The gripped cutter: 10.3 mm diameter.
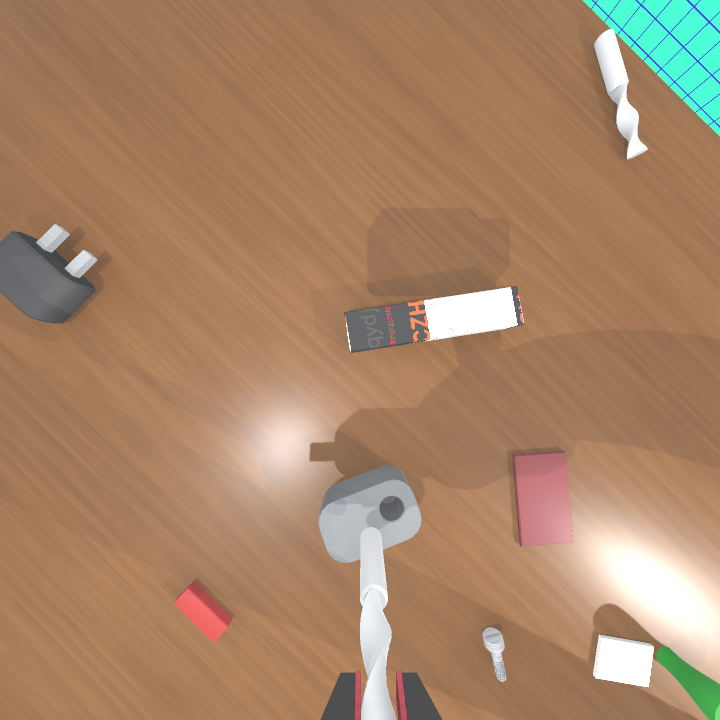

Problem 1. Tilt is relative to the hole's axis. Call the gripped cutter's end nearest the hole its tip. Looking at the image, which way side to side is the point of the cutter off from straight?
Right
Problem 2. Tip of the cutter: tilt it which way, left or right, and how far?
2° to the left
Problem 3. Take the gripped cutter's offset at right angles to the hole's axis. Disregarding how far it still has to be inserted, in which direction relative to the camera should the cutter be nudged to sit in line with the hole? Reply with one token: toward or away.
toward
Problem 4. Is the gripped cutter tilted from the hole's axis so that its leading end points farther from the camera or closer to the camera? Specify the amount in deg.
closer, 2°
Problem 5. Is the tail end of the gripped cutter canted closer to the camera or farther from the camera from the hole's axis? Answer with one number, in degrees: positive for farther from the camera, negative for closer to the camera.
2
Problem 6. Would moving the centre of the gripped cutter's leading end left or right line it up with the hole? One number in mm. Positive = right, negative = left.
13.2
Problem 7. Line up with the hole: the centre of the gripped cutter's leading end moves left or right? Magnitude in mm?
right, 13.2 mm
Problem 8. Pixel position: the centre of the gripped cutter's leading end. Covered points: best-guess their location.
(370, 536)
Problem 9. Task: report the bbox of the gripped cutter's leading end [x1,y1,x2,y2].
[362, 528, 379, 544]
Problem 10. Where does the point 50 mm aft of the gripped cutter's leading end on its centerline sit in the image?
(375, 636)
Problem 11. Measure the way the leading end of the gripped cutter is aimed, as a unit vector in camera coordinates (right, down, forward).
[0.00, 0.00, 1.00]
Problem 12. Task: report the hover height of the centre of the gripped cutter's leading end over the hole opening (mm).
10.3 mm
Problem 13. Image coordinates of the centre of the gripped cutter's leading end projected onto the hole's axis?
(394, 519)
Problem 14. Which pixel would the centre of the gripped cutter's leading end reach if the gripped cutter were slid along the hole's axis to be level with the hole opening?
(369, 524)
